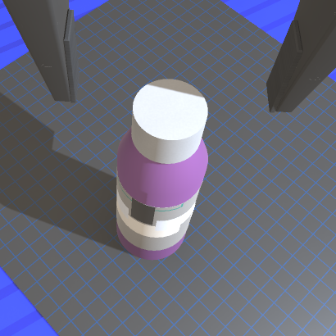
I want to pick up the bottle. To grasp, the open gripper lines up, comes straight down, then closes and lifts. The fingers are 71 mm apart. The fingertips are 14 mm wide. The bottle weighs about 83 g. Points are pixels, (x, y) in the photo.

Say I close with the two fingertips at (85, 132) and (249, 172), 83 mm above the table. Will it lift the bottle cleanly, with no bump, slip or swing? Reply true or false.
true
